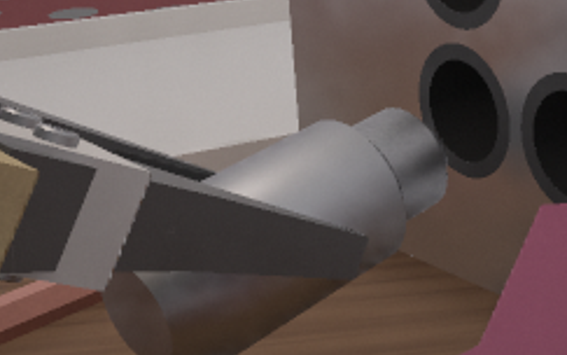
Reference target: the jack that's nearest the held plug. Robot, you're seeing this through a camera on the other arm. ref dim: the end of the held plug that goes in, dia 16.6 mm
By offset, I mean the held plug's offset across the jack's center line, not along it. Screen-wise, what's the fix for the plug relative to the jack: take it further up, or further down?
Take it further up on the screen.
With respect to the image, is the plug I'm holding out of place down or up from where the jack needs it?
down
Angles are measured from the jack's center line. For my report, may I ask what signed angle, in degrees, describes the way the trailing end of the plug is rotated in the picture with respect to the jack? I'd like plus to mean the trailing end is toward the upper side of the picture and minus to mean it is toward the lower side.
-10°
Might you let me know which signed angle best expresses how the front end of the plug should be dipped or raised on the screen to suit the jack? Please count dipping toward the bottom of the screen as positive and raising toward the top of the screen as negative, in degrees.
+10°
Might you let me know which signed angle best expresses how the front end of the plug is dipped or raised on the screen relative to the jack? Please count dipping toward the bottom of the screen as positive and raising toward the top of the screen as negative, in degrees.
-10°
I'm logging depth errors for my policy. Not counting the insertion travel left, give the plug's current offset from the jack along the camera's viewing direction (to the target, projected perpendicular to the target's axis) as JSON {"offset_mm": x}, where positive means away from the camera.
{"offset_mm": 1.7}
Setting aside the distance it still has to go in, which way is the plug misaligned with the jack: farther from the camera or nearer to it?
Farther
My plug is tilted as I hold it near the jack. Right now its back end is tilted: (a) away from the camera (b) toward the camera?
b
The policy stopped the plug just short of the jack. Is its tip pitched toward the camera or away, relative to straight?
Its tip is pitched away from the camera.
